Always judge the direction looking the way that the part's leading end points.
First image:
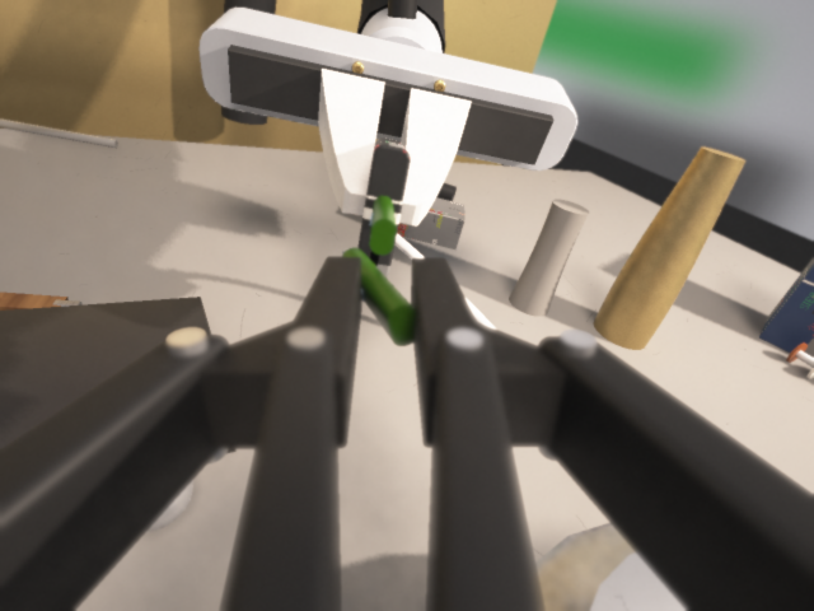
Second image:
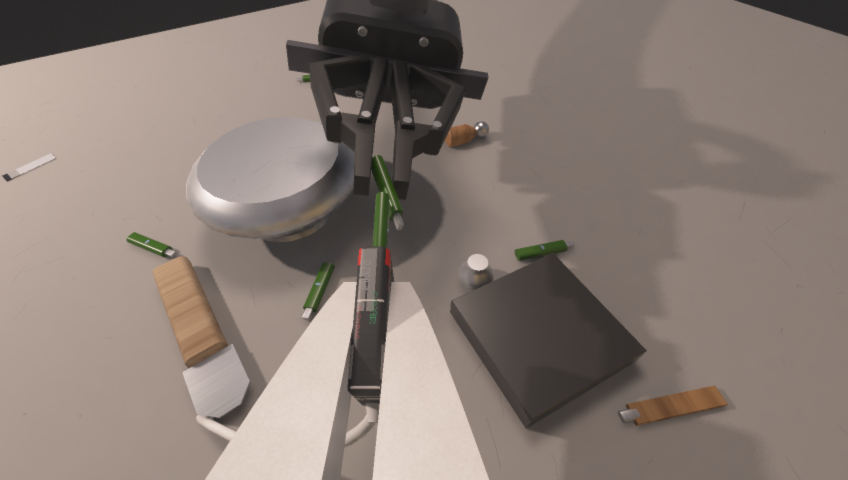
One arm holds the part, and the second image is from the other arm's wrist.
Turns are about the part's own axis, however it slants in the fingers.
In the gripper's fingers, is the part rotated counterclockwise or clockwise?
Counterclockwise

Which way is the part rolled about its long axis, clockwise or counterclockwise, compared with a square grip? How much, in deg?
Counterclockwise, 13°
